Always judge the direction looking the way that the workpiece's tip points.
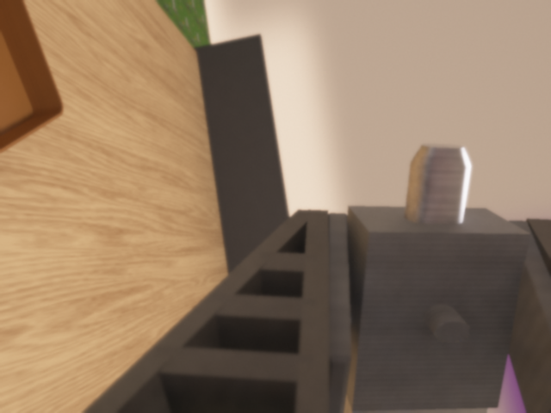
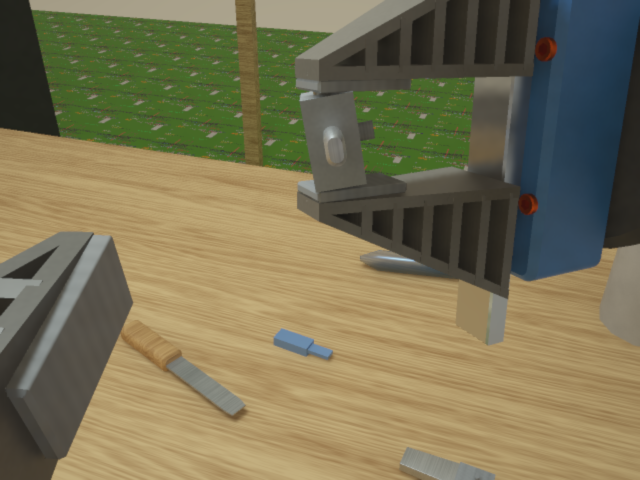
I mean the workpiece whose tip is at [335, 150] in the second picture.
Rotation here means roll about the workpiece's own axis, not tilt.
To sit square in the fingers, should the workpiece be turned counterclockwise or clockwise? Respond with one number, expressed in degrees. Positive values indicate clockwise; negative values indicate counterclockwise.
-10
